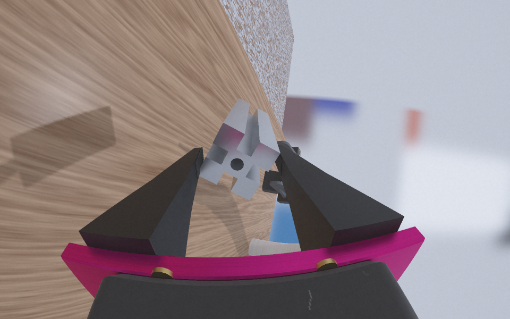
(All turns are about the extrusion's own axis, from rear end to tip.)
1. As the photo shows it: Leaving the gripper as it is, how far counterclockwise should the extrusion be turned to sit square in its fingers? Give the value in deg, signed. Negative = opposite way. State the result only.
+29.5
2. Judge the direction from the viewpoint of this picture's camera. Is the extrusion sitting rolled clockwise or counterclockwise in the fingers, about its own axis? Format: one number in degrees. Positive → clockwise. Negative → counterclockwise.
+29.5
